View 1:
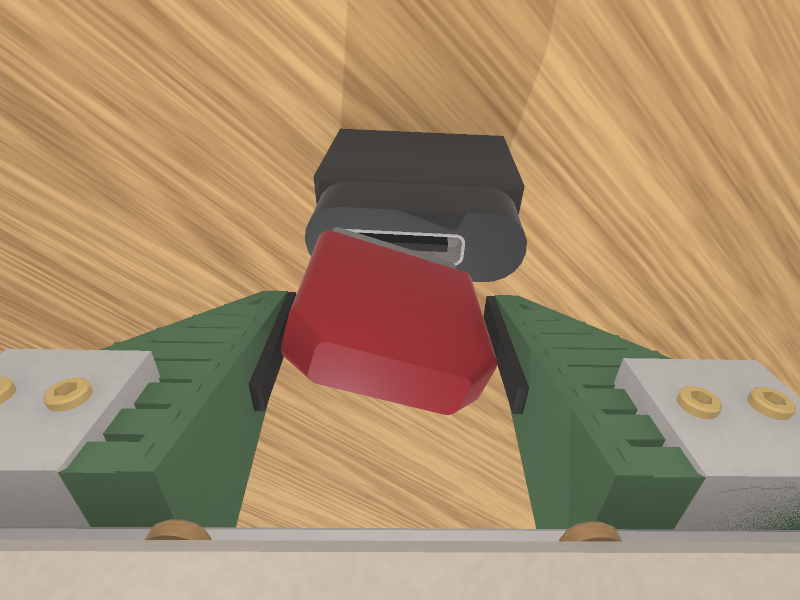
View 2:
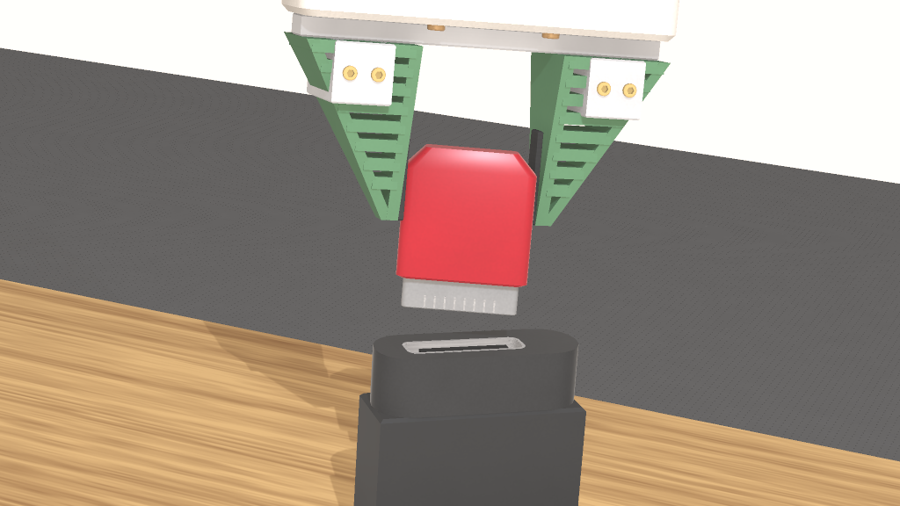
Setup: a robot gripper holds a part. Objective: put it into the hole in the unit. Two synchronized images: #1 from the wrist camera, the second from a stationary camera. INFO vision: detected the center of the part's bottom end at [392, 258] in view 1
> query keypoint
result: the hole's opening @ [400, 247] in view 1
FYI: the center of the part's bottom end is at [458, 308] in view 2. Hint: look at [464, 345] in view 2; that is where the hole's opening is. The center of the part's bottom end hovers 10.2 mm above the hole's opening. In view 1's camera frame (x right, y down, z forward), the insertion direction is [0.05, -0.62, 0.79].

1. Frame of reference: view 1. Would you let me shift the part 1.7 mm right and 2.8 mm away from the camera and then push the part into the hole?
No. Swing the part's rear end 3 degrees left and 7 degrees away from the camera, pivoting on its leading end. Turn it 17 degrees counterclockwise, as seen from its rear end. Then make that move, and guide it straight in.
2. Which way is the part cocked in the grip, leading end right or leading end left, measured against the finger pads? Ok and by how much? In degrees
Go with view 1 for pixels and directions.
0 degrees
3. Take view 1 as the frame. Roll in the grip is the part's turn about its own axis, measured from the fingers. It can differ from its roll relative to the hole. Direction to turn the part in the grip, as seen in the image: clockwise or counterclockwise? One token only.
counterclockwise
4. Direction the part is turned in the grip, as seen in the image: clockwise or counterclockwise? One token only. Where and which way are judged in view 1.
clockwise
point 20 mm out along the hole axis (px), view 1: [395, 289]
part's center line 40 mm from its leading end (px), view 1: [390, 355]
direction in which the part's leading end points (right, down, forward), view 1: [-0.01, -0.52, 0.85]
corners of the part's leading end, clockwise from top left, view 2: [401, 301], [515, 311], [516, 316], [400, 306]
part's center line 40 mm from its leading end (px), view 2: [470, 172]
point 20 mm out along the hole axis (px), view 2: [468, 279]
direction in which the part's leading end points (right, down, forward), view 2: [-0.08, 0.98, 0.16]
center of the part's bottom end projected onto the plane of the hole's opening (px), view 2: [456, 342]
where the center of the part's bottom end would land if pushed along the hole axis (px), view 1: [395, 238]
